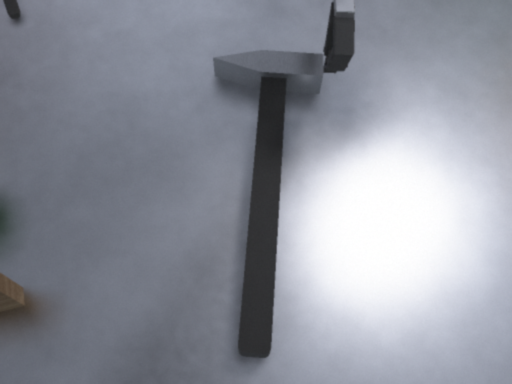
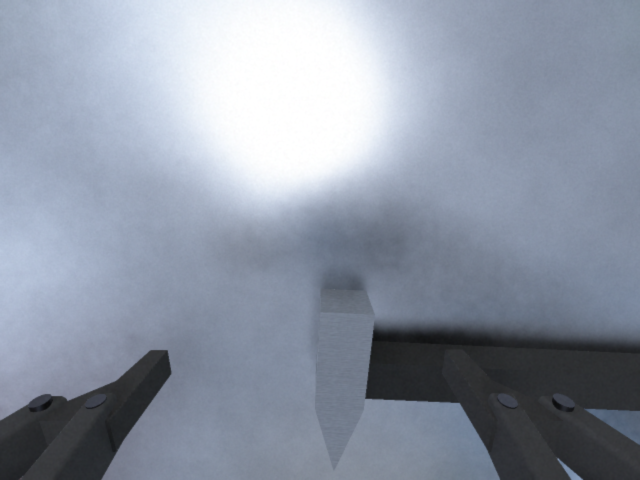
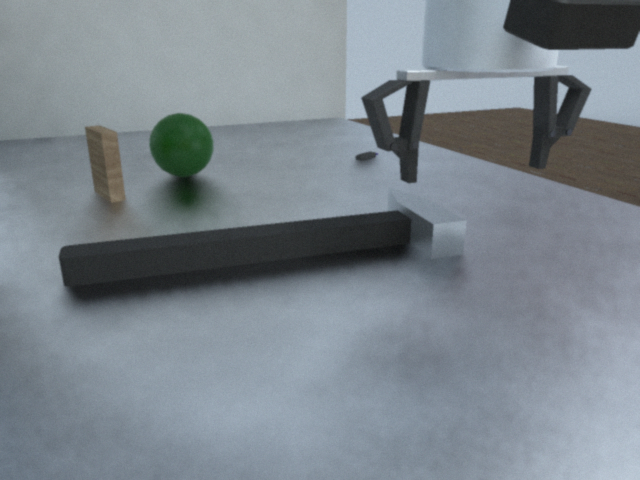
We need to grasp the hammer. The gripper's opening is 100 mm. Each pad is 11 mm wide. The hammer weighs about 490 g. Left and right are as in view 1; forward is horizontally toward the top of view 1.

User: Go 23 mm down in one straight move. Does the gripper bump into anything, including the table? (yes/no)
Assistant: no
